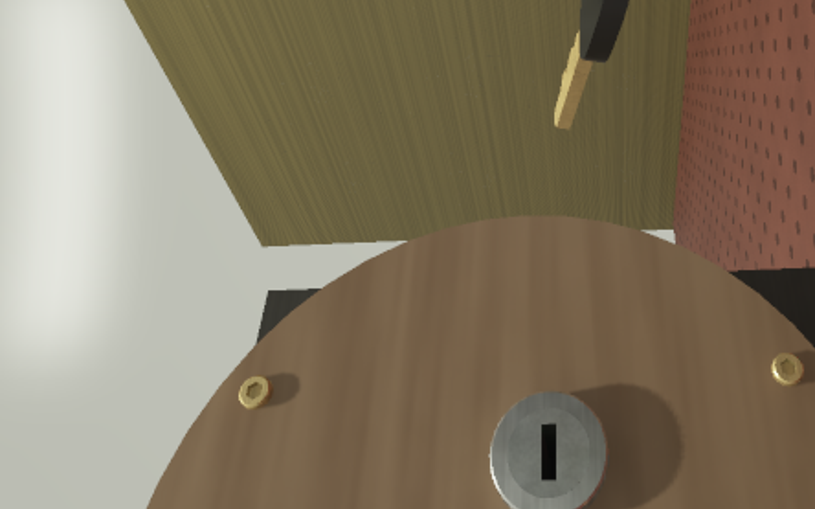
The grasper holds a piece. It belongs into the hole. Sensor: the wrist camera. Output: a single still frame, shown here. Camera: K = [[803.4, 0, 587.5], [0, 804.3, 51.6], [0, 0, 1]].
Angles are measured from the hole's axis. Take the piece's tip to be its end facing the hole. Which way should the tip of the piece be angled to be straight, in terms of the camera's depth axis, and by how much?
Toward the camera, 2°

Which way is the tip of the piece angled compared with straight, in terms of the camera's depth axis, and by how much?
Away from the camera, 2°

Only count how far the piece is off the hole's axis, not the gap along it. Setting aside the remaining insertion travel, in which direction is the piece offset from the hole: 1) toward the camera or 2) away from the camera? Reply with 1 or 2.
2

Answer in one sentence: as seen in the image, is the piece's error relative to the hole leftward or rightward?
Its error is rightward.

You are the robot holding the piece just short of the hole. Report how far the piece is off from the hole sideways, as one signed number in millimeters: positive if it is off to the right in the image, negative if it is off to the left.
+10.1 mm

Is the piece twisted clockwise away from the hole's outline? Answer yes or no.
Yes

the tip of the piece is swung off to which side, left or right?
left

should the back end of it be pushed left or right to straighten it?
left
